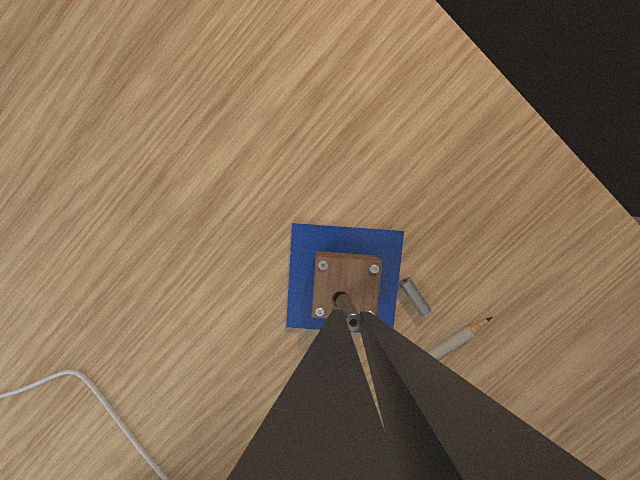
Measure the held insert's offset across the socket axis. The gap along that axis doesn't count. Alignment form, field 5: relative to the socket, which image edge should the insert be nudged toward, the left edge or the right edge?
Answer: Left edge
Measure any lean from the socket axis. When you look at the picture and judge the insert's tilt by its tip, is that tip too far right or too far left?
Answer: The tip is too far left.
